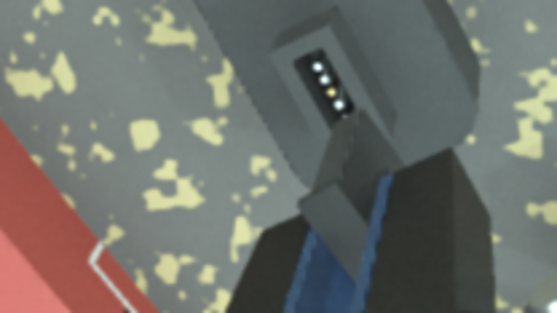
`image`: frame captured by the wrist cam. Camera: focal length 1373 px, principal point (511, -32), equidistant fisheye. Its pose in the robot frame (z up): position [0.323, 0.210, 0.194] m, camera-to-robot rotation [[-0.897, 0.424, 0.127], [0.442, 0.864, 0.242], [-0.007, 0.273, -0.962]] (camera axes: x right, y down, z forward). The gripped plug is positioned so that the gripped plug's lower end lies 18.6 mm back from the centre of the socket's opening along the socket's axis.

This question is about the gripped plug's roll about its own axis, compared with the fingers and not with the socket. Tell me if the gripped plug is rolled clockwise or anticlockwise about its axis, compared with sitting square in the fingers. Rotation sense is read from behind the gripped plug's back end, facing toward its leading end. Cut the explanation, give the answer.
Anticlockwise
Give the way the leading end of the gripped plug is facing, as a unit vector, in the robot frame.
[0.00, 0.00, -1.00]
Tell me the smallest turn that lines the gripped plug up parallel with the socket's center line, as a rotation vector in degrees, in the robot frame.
[0, 0, 0]
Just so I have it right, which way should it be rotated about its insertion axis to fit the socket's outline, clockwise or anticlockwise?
Clockwise
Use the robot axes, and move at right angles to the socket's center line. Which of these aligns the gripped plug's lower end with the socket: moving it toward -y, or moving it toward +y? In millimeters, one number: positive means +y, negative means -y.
-4.2
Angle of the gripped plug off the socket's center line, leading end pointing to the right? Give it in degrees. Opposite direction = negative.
0
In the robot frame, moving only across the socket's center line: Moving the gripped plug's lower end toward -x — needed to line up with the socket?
No
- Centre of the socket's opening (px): (330, 96)
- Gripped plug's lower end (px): (378, 157)
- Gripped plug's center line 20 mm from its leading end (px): (360, 232)
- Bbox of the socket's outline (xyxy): [290, 46, 369, 145]
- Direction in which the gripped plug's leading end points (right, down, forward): [0.01, -0.27, 0.96]
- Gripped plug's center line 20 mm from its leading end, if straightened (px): (360, 232)
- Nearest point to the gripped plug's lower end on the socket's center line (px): (310, 152)
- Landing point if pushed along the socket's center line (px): (392, 100)
